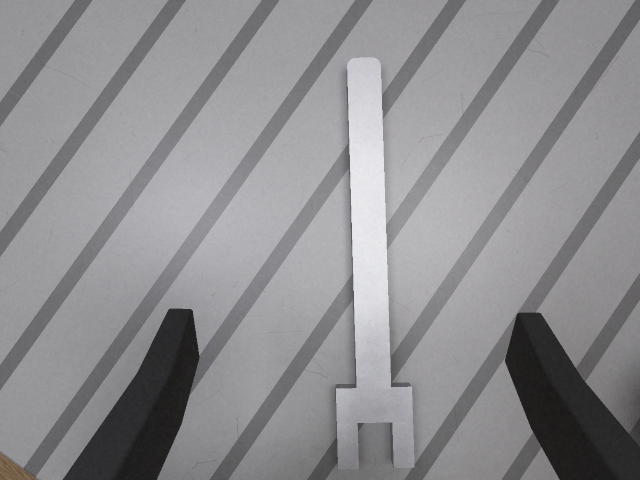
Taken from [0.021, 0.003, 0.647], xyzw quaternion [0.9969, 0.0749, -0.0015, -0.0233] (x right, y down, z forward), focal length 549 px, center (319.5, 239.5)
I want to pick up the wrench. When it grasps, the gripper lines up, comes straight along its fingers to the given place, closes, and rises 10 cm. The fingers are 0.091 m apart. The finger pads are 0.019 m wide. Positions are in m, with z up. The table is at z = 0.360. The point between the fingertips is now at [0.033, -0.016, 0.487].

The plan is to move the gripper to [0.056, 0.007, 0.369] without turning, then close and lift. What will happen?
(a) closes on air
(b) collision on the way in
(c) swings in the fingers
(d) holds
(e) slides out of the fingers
d

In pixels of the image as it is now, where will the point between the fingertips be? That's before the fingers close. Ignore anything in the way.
[390, 269]

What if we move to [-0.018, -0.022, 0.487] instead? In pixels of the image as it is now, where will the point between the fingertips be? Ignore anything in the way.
[174, 332]

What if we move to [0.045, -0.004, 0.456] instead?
[384, 297]

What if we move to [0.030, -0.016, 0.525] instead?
[348, 356]

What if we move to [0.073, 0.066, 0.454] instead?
[491, 113]
